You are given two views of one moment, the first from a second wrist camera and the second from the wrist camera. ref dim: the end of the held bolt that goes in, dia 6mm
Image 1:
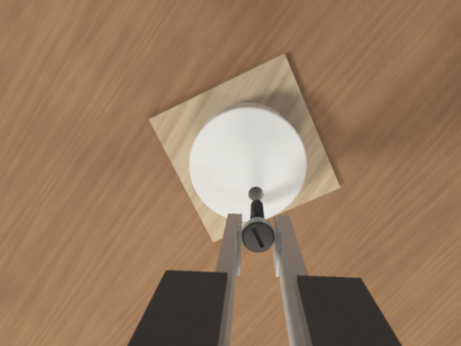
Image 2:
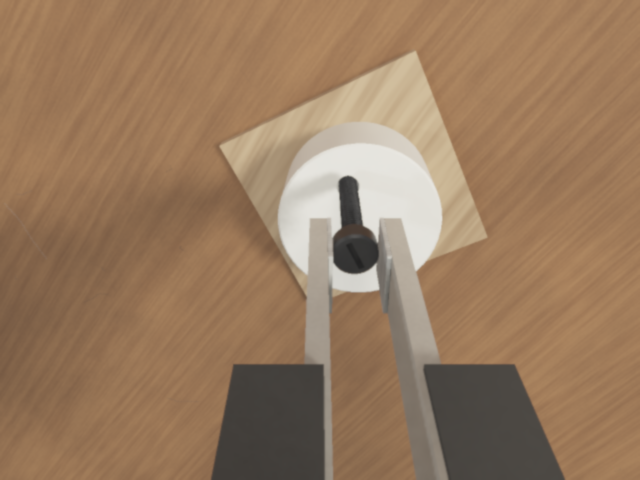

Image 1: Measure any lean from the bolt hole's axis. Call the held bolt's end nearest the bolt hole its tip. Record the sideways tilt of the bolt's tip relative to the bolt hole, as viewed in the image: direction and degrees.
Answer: Right, 1.7°

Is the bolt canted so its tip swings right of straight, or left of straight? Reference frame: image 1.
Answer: Right

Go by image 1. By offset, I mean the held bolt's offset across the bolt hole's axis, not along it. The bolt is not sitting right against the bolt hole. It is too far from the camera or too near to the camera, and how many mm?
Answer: Too far from the camera, by 3.5 mm.

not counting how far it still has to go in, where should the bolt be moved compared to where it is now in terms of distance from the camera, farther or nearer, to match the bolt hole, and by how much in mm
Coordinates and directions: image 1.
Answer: nearer, 3.5 mm

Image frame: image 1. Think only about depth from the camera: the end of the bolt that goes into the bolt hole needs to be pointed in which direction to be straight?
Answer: Toward the camera

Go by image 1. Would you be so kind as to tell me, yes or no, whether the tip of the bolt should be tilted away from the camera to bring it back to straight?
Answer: No

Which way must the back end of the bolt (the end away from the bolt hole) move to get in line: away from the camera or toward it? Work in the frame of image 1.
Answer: Away from the camera
